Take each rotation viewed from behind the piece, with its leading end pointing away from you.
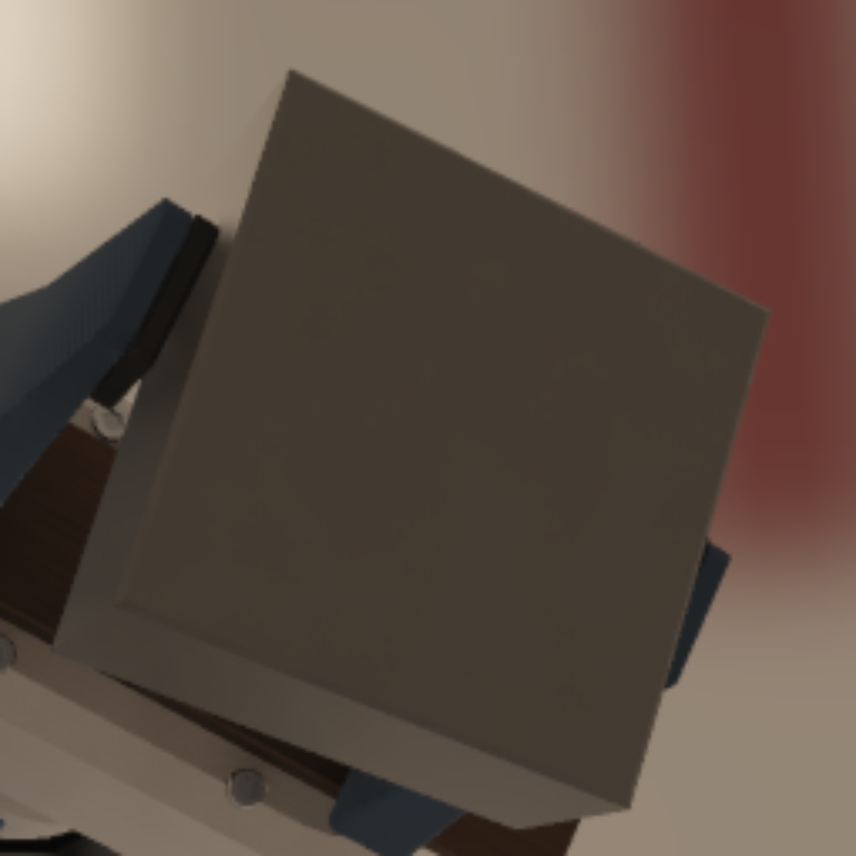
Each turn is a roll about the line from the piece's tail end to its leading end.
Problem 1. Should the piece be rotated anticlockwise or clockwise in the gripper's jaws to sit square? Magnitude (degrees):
anticlockwise, 8°
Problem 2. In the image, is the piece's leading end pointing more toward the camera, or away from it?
toward
